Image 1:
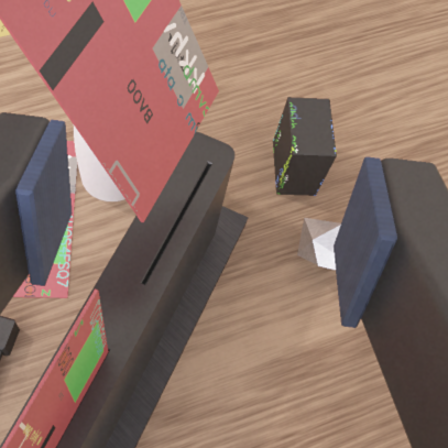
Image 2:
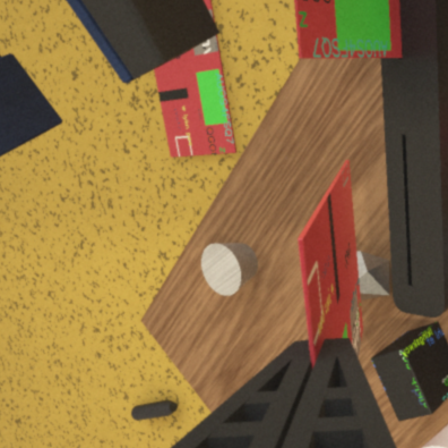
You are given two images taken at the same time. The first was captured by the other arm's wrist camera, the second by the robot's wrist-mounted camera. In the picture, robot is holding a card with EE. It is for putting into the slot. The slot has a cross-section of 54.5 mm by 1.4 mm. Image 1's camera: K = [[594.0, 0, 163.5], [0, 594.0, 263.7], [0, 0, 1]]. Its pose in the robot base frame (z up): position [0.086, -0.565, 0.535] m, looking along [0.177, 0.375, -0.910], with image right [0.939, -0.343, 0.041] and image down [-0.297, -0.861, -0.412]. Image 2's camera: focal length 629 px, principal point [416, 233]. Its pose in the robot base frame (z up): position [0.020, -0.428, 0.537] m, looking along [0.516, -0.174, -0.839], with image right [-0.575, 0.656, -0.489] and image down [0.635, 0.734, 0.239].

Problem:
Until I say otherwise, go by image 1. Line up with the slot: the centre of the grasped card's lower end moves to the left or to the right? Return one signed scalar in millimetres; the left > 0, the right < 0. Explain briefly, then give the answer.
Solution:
Tip at [182, 153], slot at [178, 220]
Gap along the axis ≈ 35.7 mm
Pushed straight in, it lands at [175, 211]
Its miss has a component of 3.6 px to the left
Scale that way ≈ 2.81 px/mm
Offset = 3.6 / 2.81 = 1.3 mm
=> -1.3
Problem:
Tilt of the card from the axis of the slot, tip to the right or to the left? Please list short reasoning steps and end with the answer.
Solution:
Tip at [182, 153]
50 mm back along its center line: [102, 7]
If it were straight, that would be at [198, 24]
The difference has a component of 100.2 px to the left
At about 4.27 px/mm, that's 100.2 / 4.27 = 23.5 mm
Its tail end leans asin(23.5 / 50) = 28° that way, so its tip points to the right
=> right
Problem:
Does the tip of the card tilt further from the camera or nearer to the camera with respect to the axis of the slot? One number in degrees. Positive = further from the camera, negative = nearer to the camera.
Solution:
-12
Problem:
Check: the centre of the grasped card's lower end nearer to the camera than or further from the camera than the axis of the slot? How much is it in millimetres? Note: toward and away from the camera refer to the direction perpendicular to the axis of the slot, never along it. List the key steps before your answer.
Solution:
Image 1: tip at [182, 153], slot at [178, 220]
Image 2: tip at [355, 247], slot at [406, 213]
Let g be the gap along the axis, d the offset away from image 1's camera, and s the offset to the right in image 1
s ≈ -1.3 mm
In image 1 it looks 20.2 mm out along the axis: 0.48 g + 0.88 d + 0.01 s = 20.2
In image 2 it looks 3.5 mm across the axis (down is positive): 1.0 d - 0.08 s = 3.5
Solving: g = 35.9 mm, d = 3.4 mm
=> further, 3.4 mm
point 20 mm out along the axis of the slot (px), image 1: [182, 190]
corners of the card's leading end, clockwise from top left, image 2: [346, 164], [349, 164], [362, 324], [360, 324]
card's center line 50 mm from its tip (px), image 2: [337, 309]
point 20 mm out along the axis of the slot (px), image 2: [375, 225]
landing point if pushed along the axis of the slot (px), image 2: [412, 221]
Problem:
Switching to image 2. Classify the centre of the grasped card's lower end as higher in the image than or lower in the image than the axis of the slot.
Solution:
lower
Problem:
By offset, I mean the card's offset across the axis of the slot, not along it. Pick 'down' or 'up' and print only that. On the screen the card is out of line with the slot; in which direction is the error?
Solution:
down
